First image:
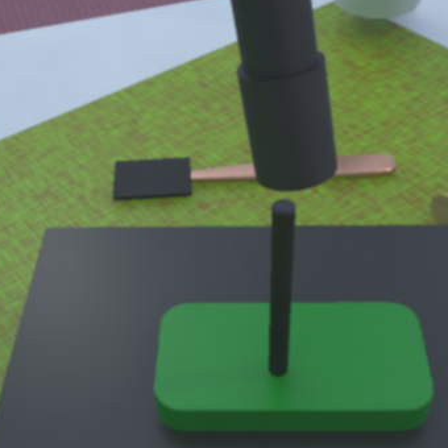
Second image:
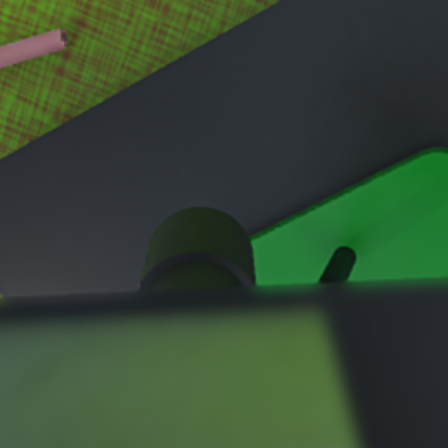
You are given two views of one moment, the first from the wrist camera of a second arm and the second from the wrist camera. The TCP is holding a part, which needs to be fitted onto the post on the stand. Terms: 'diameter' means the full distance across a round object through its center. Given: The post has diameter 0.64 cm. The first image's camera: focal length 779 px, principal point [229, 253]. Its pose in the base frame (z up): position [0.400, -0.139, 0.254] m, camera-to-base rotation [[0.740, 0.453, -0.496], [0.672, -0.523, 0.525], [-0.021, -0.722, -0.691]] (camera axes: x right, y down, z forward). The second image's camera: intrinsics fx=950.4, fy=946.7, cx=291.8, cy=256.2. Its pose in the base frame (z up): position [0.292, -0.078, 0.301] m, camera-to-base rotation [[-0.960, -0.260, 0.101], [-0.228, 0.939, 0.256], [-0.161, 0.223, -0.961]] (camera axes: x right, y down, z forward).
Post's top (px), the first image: [283, 204]
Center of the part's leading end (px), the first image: [296, 172]
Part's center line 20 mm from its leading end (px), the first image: [283, 82]
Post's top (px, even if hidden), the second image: [306, 335]
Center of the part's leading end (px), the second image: [200, 256]
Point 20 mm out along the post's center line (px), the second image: [290, 368]
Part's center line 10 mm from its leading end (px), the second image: [199, 277]
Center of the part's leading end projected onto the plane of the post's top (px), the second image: [241, 221]
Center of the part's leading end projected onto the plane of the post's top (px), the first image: [291, 276]
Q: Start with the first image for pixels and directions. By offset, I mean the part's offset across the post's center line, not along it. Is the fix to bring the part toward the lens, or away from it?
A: Away from the lens, 26.2 mm.
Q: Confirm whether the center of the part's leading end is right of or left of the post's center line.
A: Right
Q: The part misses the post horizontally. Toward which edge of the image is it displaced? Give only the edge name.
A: right
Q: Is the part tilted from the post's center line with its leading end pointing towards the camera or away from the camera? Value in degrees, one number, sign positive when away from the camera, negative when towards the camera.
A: -10.4
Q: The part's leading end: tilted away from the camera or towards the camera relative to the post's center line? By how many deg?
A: 10.4° towards
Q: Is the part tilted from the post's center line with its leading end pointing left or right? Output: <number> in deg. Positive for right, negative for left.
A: +9.9
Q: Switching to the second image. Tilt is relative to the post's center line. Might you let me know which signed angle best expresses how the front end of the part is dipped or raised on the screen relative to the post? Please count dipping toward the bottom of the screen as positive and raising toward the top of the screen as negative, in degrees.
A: -5.3°
